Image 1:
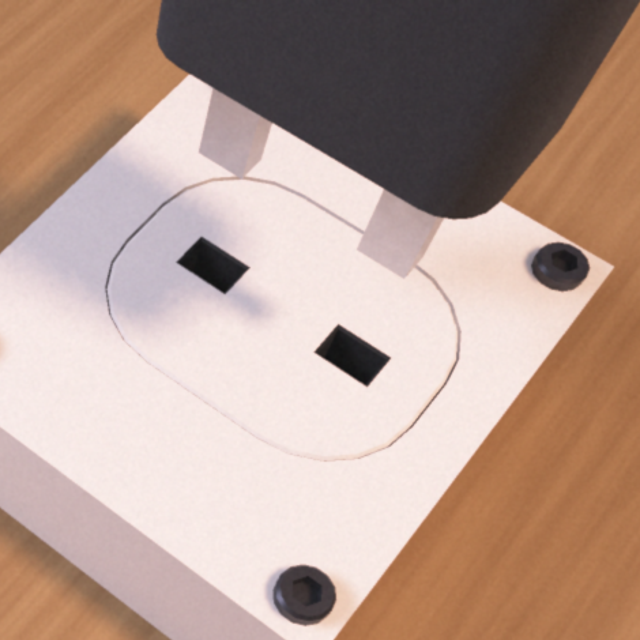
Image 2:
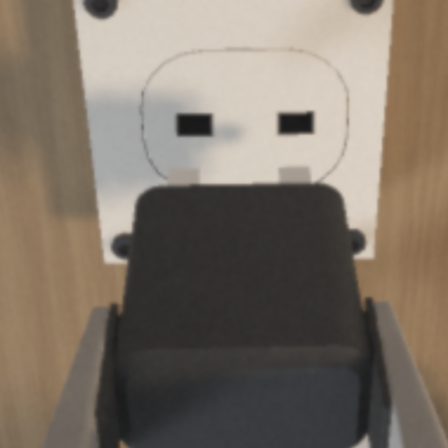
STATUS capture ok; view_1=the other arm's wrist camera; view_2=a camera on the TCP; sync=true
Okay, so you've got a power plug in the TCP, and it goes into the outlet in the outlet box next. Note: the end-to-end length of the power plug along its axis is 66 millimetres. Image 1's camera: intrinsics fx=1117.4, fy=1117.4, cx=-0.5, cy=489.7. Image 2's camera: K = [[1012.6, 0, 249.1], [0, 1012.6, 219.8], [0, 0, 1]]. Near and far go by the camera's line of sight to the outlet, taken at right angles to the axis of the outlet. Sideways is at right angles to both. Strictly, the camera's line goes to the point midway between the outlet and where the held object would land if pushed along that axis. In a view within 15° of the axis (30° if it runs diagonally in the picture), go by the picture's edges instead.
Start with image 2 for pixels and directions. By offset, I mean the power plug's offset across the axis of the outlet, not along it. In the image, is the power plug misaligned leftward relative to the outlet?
Yes
